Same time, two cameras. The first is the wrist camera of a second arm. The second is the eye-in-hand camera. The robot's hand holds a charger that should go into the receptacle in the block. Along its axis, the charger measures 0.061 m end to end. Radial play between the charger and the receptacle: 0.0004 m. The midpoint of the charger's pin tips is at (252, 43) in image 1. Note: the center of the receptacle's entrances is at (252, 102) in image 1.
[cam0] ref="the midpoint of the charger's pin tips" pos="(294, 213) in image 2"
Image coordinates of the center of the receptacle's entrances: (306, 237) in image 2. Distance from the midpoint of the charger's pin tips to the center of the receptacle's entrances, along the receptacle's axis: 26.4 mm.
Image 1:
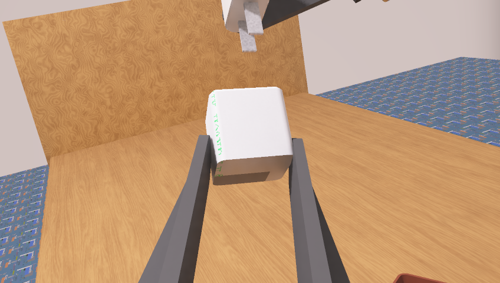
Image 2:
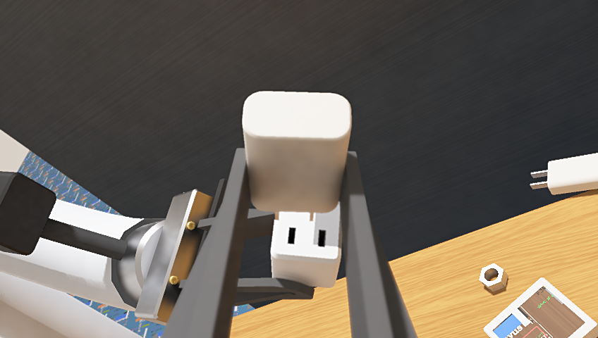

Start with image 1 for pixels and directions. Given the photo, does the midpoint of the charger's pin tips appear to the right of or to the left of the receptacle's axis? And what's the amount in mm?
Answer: Right, 4 mm

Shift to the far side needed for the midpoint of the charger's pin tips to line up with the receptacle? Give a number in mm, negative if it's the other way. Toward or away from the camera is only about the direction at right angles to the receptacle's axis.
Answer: 4

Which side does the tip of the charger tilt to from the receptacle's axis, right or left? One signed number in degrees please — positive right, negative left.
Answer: 0.0

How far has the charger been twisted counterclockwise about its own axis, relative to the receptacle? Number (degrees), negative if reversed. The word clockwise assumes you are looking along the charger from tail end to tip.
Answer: 4.0

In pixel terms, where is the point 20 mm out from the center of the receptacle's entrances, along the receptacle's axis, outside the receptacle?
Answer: (245, 62)

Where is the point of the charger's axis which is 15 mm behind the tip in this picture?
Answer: (248, 15)

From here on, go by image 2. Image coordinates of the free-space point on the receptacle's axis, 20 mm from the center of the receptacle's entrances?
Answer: (308, 215)

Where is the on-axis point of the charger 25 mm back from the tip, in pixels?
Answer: (295, 179)

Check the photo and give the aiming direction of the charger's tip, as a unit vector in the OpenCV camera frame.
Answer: [-0.02, 0.53, 0.85]

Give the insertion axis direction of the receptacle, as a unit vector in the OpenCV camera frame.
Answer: [-0.02, 0.53, 0.85]

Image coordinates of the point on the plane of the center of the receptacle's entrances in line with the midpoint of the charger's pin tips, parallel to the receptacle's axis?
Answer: (293, 243)

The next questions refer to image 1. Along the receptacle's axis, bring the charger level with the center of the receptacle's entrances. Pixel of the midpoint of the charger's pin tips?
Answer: (262, 96)
